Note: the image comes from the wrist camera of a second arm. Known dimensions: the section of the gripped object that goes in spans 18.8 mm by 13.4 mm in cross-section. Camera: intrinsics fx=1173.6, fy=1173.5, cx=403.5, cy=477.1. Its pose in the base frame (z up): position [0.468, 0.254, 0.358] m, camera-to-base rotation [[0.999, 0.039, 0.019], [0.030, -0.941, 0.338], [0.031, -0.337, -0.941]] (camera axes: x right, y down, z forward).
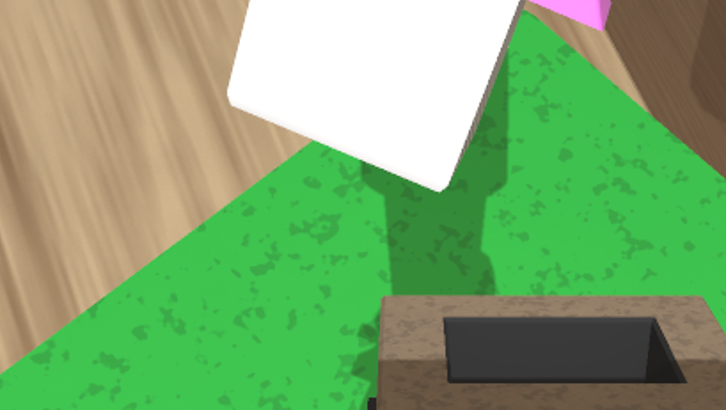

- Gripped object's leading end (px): (354, 124)
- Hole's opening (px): (557, 348)
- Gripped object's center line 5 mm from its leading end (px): (372, 68)
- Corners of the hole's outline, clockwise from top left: (447, 318), (651, 318), (682, 381), (452, 381)
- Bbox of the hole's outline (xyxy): [447, 318, 682, 381]
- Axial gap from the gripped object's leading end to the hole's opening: 19.1 mm
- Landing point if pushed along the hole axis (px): (358, 336)
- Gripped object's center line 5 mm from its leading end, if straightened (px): (353, 62)
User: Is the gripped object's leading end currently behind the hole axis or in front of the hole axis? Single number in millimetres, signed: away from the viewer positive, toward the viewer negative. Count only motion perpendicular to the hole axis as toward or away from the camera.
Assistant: 1.8
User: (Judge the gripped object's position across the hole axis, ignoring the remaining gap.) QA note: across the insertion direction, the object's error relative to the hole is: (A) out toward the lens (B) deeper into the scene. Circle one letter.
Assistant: B
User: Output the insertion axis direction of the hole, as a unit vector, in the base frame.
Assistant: [0.04, -0.65, -0.76]
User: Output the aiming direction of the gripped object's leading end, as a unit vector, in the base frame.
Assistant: [-0.28, -0.51, -0.81]
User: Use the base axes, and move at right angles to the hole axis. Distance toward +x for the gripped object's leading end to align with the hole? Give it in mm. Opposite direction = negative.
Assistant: 18.0
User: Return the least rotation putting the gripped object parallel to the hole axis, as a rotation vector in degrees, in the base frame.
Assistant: [-8, -15, 12]
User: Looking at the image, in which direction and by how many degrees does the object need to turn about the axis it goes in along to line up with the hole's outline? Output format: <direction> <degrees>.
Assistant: counterclockwise 11
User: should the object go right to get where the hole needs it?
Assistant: yes
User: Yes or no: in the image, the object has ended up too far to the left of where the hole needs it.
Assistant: Yes
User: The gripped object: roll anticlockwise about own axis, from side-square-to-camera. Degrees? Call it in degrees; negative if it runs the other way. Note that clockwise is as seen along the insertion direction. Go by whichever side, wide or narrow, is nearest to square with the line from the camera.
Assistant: -8
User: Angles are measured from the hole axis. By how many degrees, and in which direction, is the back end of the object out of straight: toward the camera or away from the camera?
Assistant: 7°, toward the camera
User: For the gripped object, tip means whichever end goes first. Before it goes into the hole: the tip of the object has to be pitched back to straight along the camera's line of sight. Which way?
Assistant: Toward the lens
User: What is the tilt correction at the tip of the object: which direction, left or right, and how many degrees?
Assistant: Right, 19°
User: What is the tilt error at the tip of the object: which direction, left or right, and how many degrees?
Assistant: Left, 19°
